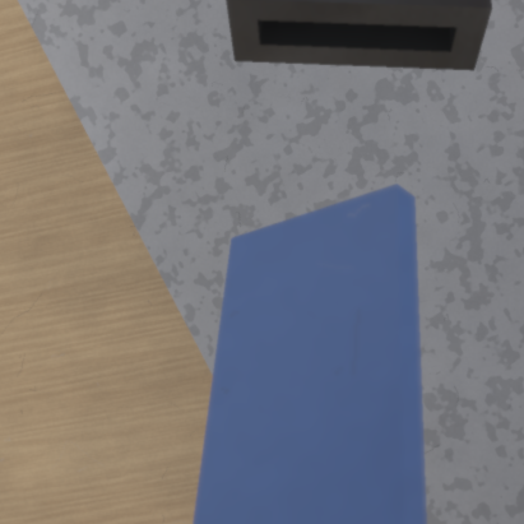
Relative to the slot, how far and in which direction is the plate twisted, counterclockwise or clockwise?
It's twisted 39° counterclockwise.

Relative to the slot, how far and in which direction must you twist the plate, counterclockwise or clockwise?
Twist it 39° clockwise.

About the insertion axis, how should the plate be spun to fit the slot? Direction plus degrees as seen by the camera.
CW 39°

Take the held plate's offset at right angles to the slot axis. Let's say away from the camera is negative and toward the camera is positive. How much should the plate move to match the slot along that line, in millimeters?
+4 mm

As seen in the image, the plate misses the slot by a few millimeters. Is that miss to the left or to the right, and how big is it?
To the left, 5 mm

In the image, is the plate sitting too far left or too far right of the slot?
Left
